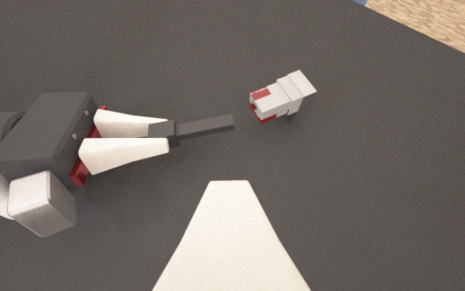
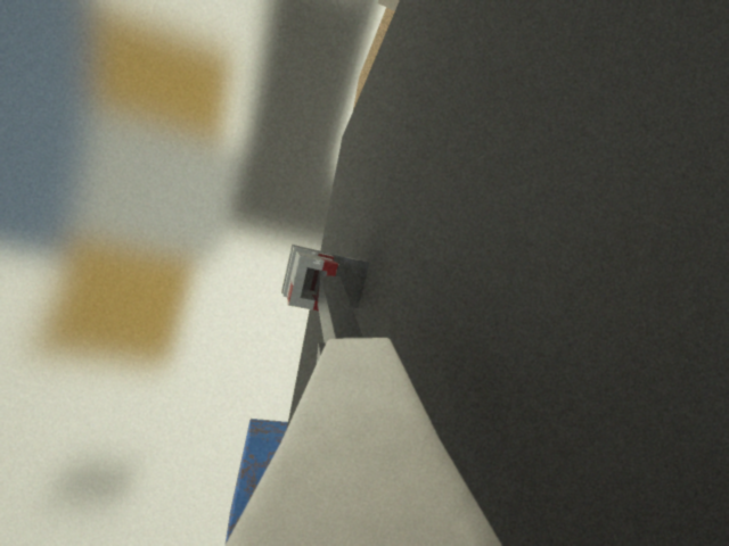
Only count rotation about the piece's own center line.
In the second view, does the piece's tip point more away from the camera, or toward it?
away
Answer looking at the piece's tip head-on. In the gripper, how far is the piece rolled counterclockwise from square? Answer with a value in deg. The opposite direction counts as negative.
8
